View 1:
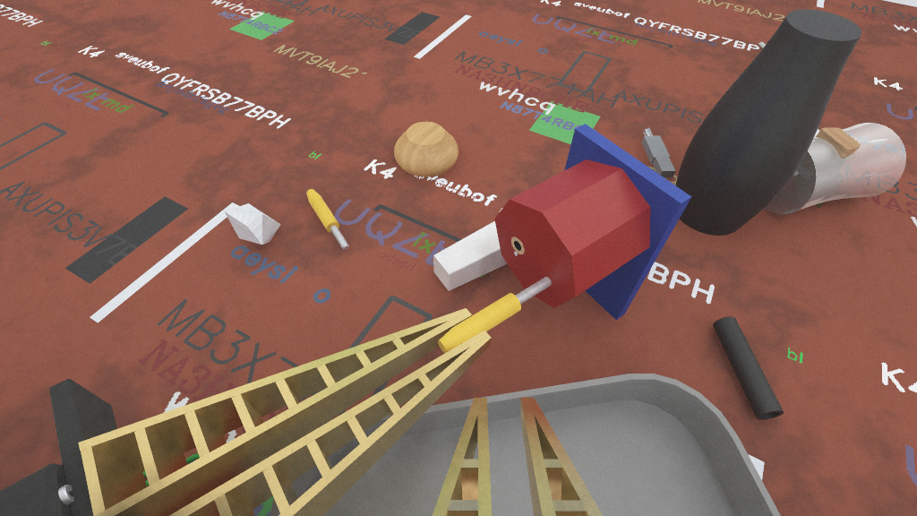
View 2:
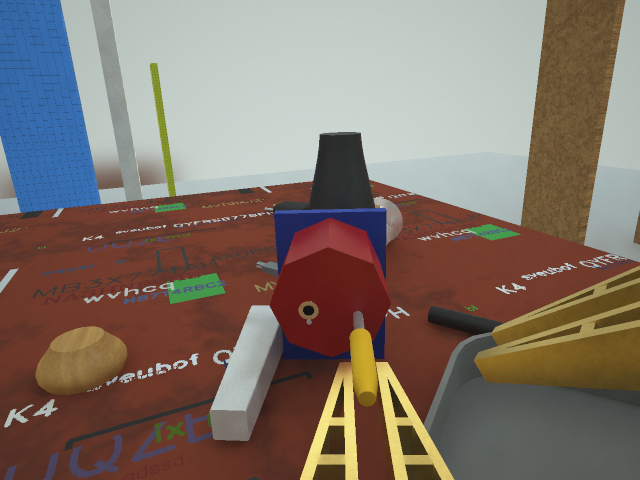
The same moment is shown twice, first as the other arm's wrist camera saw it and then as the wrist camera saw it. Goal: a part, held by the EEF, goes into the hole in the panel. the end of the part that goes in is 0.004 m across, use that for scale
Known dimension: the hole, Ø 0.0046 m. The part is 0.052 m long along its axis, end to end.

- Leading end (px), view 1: (548, 280)
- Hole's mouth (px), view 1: (517, 245)
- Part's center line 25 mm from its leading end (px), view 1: (500, 310)
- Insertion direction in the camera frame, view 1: [0.81, -0.45, 0.37]
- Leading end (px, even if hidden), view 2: (357, 314)
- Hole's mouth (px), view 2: (308, 310)
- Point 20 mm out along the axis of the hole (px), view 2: (304, 337)
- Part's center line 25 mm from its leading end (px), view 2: (361, 348)
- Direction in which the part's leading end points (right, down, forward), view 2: [0.03, -0.27, 0.96]
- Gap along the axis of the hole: 0 mm
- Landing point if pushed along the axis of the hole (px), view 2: (357, 314)
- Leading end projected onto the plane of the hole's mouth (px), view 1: (549, 280)

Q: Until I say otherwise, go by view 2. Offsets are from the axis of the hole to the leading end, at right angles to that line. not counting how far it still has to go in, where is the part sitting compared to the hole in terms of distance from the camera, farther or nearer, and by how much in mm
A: farther, 1 mm

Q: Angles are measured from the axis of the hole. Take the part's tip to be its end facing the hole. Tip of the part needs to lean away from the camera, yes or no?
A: No

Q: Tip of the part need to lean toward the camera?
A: Yes

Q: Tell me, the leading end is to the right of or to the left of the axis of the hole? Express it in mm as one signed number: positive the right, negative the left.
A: 20

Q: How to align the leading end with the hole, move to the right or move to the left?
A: Left
